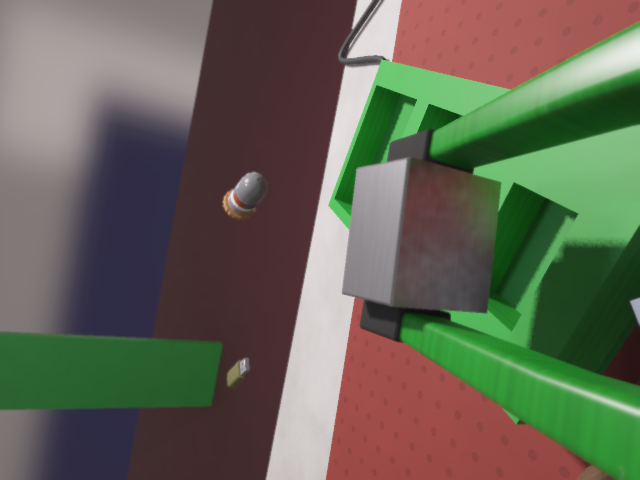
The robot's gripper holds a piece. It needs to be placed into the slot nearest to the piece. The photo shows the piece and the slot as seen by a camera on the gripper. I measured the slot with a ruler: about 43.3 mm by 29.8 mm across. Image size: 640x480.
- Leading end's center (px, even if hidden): (464, 246)
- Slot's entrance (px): (512, 254)
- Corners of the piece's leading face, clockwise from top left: (444, 190), (501, 184), (487, 311), (431, 300)
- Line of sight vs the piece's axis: 44 degrees
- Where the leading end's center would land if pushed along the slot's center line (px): (528, 260)
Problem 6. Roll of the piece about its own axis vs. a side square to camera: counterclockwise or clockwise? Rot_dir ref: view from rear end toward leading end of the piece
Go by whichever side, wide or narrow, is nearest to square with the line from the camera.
Counterclockwise
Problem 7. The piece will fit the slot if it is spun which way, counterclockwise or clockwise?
clockwise
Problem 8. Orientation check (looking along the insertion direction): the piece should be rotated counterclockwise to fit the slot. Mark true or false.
False
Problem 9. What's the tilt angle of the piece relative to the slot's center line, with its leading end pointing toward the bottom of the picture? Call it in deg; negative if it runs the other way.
-2
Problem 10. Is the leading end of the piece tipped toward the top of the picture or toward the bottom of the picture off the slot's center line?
Up
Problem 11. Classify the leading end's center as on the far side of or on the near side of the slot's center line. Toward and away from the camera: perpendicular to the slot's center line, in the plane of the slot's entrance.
Near side
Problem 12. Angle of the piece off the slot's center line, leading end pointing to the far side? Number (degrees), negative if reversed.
5
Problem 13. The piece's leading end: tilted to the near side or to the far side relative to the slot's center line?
Far side
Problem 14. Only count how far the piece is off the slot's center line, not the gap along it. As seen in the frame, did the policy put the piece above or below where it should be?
Below
